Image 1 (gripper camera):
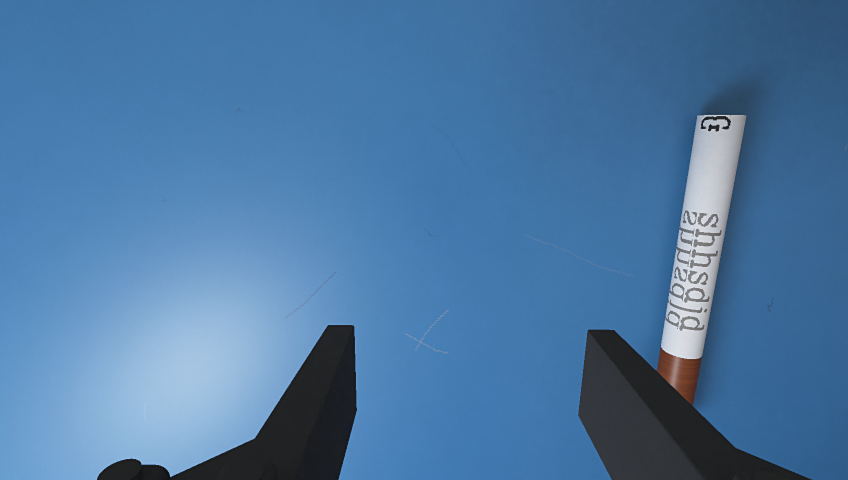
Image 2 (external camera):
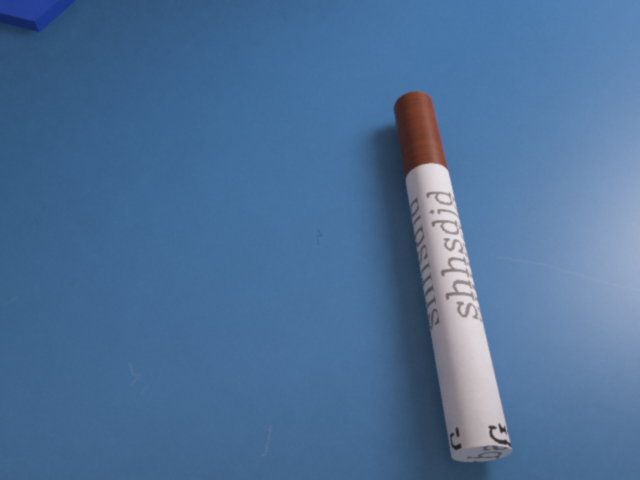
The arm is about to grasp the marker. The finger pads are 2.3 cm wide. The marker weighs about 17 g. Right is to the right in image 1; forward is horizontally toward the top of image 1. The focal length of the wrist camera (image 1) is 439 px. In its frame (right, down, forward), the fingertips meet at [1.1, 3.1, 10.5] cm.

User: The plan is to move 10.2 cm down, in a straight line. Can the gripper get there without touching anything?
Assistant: No

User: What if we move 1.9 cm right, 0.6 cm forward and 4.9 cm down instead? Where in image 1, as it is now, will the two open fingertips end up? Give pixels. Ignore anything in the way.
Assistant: [434, 278] and [592, 281]

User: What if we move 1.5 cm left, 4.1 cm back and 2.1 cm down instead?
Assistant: [323, 452] and [499, 456]

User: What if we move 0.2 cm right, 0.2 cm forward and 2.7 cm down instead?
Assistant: [375, 315] and [558, 318]

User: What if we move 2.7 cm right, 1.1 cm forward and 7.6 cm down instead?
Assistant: [452, 245] and [588, 247]

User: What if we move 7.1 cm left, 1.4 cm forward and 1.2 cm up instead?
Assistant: [0, 337] and [260, 341]

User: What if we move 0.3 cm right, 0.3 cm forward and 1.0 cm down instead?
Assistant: [371, 337] and [580, 341]
